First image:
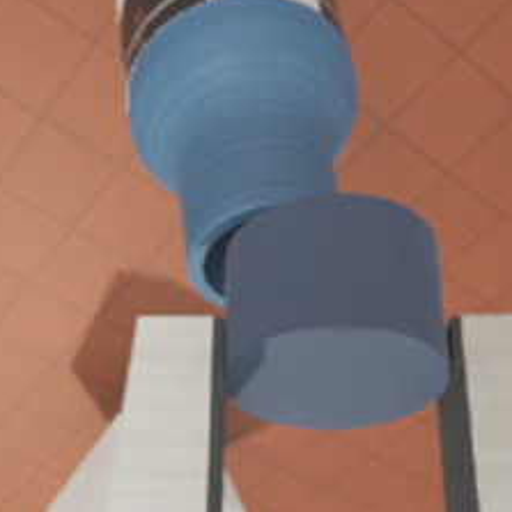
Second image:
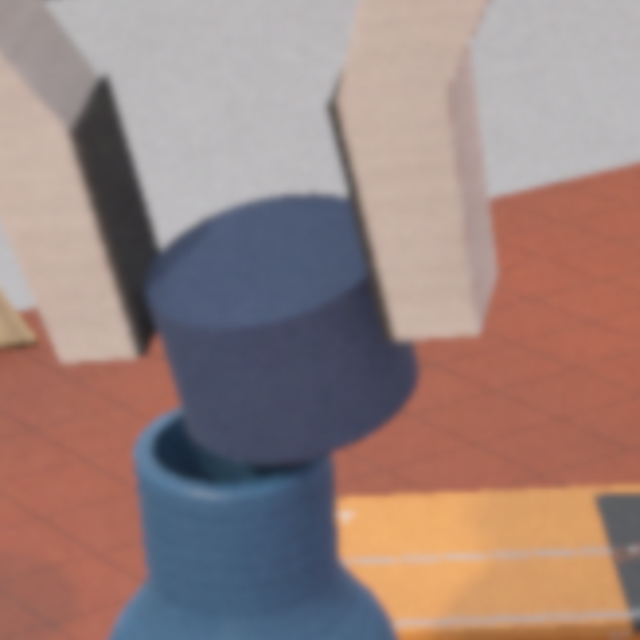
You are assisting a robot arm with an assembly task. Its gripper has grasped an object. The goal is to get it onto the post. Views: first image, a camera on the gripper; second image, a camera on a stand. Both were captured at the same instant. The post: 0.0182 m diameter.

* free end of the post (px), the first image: (269, 262)
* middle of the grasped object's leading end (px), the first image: (330, 258)
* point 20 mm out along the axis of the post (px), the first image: (297, 416)
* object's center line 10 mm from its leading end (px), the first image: (332, 341)
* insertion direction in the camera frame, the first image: [-0.08, -0.85, 0.52]
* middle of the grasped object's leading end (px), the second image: (302, 394)
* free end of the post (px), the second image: (232, 441)
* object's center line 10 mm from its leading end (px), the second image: (277, 303)
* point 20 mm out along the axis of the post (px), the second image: (215, 245)
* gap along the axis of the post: 3 mm
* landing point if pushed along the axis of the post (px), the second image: (304, 426)
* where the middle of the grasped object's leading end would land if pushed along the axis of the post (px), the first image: (324, 233)
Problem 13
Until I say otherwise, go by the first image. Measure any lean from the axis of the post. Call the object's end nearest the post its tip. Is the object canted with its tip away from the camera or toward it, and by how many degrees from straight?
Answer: Tip toward the camera, 4.6°
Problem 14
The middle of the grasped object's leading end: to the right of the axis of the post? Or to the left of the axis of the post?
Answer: right
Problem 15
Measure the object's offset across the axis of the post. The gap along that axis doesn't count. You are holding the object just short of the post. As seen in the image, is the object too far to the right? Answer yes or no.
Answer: Yes
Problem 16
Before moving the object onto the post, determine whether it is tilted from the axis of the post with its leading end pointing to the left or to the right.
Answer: right
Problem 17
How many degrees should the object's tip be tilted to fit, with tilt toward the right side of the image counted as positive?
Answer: -8.9°
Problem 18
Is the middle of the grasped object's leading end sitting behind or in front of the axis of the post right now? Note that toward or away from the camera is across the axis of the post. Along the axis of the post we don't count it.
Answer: in front
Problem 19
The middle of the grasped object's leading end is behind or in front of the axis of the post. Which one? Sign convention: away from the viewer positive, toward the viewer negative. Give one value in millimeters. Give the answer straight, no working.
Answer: -3
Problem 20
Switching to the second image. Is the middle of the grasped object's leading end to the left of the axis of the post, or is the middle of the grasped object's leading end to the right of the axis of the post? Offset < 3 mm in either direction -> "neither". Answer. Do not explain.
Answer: right
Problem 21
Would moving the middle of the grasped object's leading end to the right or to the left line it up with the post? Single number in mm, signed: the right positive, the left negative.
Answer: -7
